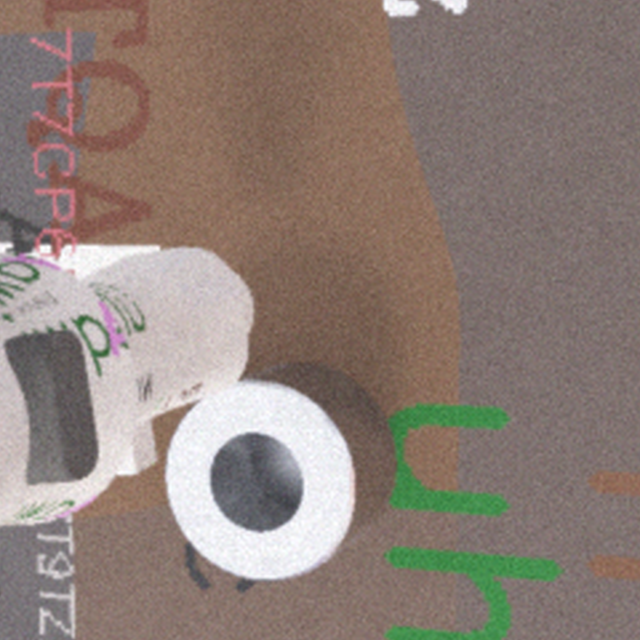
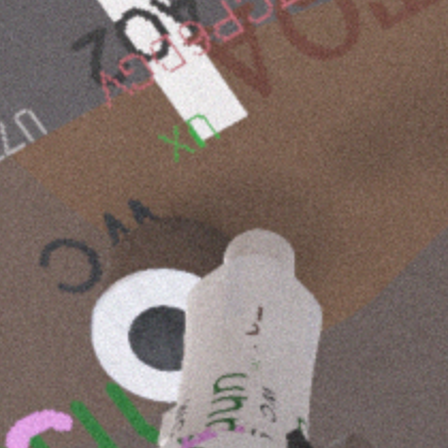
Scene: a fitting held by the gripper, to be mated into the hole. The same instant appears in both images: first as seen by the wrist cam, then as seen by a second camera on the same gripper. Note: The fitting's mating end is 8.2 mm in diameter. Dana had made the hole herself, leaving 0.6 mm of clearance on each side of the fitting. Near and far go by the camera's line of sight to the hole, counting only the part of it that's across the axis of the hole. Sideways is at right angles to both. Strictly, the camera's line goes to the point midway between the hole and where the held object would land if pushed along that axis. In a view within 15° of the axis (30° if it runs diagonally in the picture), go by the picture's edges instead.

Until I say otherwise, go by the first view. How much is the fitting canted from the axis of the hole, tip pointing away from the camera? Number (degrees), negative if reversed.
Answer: 2
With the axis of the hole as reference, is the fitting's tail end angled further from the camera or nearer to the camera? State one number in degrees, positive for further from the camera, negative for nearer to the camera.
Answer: -2
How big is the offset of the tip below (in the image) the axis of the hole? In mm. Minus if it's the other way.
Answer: -16.2
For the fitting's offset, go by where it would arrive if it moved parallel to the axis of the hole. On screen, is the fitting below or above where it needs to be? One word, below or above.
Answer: above
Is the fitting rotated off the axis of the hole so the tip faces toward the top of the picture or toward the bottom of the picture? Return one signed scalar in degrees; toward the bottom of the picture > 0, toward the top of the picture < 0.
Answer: -3
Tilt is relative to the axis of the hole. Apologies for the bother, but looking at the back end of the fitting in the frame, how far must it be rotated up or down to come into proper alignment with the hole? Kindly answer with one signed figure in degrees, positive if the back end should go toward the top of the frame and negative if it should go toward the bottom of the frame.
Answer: +3°
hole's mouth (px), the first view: (256, 482)
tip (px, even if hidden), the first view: (212, 308)
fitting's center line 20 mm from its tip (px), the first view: (126, 342)
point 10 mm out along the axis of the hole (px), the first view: (212, 505)
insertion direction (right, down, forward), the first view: [0.42, -0.11, 0.90]
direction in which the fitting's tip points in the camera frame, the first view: [0.37, -0.15, 0.92]
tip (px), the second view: (260, 258)
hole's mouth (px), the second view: (166, 338)
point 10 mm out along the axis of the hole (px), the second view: (155, 390)
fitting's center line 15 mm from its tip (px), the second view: (250, 338)
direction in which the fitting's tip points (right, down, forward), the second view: [0.09, -0.40, 0.91]
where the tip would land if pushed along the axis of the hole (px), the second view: (260, 256)
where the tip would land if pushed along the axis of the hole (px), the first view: (214, 308)
